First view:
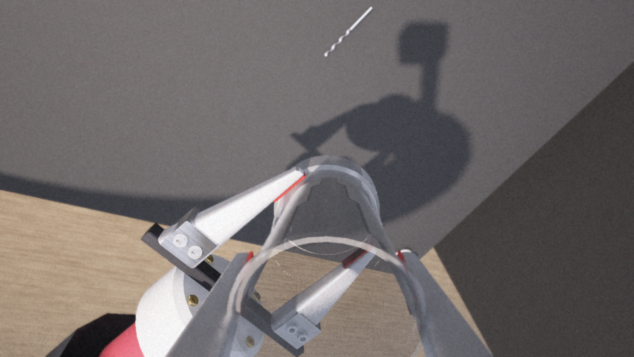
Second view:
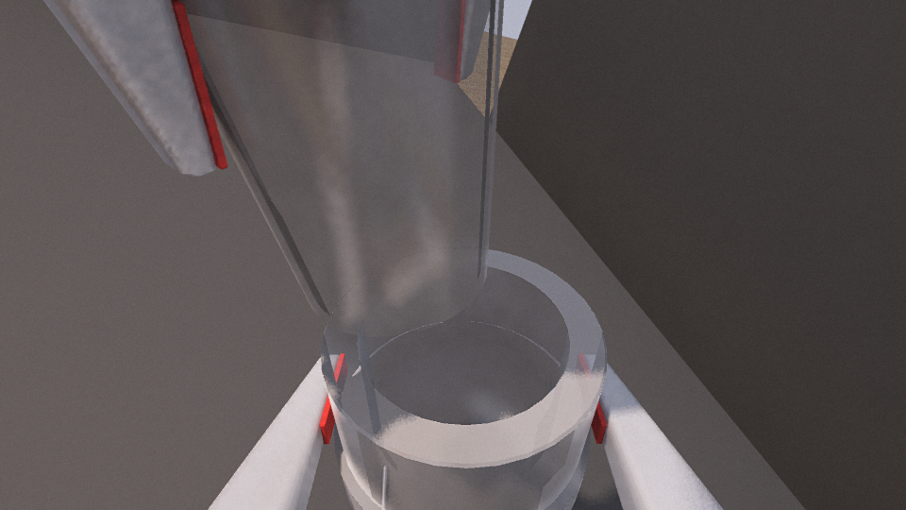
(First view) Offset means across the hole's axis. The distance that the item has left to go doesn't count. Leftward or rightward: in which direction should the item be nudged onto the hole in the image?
Leftward

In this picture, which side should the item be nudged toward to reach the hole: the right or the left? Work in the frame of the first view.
It should be nudged toward the left.

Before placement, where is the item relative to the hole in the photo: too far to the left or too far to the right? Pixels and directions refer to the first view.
It's too far to the right.

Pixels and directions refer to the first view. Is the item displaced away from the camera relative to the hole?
No

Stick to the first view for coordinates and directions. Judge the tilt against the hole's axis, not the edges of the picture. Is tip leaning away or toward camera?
away

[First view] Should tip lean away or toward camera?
toward

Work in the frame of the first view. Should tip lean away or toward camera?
toward
